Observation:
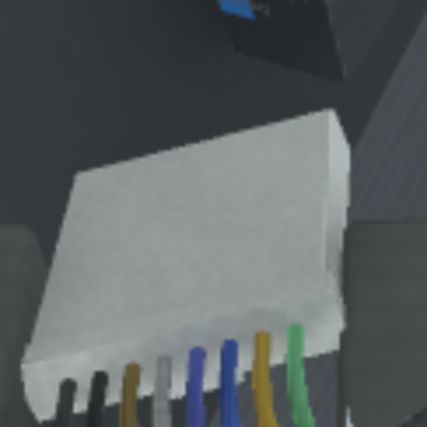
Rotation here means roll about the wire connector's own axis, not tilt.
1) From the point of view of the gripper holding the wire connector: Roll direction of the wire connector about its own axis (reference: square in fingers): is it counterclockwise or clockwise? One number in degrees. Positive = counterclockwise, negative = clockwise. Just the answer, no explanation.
+16
